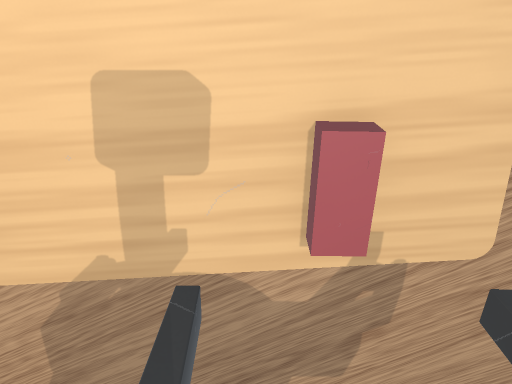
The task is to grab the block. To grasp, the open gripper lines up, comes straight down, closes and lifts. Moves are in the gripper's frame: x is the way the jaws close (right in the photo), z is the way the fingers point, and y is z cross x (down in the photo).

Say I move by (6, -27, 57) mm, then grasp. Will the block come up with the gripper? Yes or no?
Yes

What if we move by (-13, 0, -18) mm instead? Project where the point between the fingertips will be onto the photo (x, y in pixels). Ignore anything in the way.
(296, 364)

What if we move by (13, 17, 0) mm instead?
(386, 356)

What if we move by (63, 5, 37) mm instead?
(503, 244)

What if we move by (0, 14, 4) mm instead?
(334, 337)

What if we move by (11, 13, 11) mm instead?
(367, 314)
